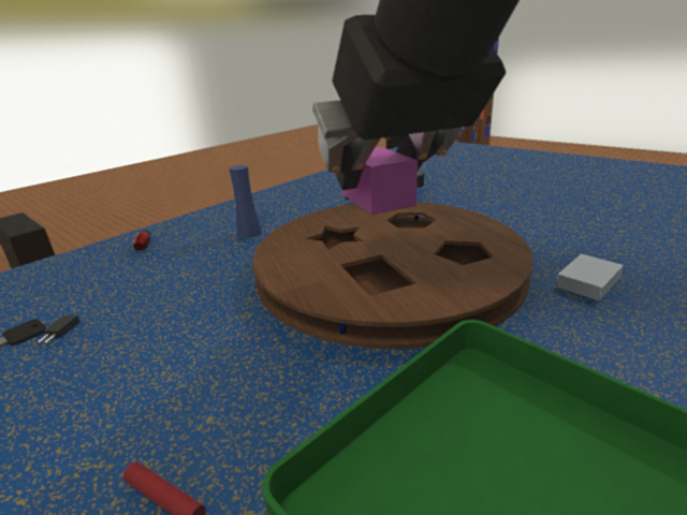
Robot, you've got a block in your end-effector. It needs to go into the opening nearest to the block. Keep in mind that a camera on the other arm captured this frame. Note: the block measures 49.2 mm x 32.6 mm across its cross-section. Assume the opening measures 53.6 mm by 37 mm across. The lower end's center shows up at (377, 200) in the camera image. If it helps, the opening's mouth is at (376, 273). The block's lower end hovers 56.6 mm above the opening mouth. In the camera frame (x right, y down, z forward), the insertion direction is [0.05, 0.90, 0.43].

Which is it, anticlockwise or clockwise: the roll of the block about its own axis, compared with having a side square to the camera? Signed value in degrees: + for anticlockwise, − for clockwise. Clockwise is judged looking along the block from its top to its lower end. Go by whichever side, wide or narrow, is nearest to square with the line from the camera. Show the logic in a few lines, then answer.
Across its lower end, its midline runs from (356, 204) to (397, 196)
Square to the camera, that would run from (354, 201) to (399, 199)
So it's rolled about 26° anticlockwise
=> 26
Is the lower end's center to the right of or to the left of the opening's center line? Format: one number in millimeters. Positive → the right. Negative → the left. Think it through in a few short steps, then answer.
Lower end at (377, 200), opening at (376, 273)
Gap along the axis ≈ 56.6 mm
Pushed straight in, it lands at (378, 272)
Its miss has a component of 2.4 px to the right
Scale that way ≈ 1.35 px/mm
Offset = 2.4 / 1.35 = 1.8 mm
=> 1.8
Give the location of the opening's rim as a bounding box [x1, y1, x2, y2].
[339, 254, 417, 296]
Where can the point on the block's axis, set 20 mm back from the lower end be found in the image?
(376, 171)
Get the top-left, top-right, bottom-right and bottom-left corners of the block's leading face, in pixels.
(343, 194), (381, 188), (414, 206), (372, 214)
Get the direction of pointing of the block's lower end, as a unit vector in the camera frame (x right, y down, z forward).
[0.05, 0.90, 0.43]
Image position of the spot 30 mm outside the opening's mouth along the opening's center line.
(375, 236)
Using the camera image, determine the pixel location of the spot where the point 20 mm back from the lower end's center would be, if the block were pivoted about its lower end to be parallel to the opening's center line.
(376, 171)
